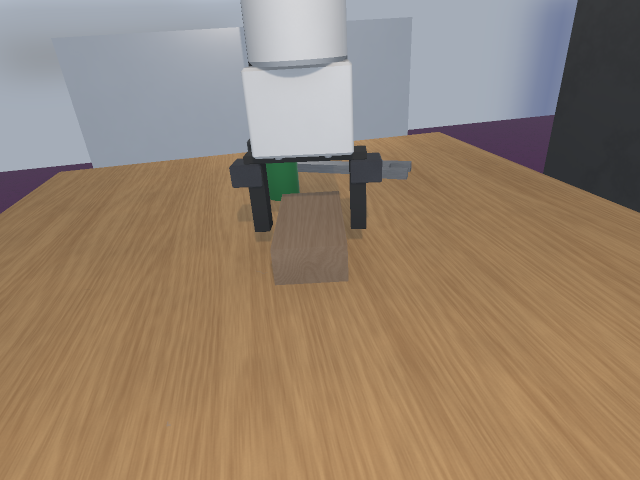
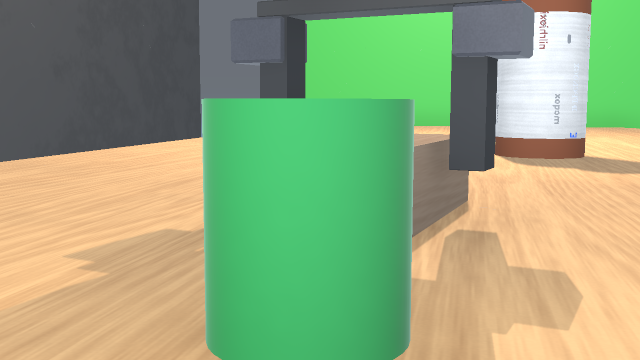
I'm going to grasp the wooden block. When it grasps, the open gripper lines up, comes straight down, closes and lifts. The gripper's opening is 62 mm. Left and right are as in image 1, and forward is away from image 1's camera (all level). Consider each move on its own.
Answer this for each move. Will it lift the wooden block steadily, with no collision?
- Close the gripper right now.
Yes.
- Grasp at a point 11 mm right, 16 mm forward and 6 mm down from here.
No.
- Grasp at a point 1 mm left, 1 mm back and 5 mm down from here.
Yes.
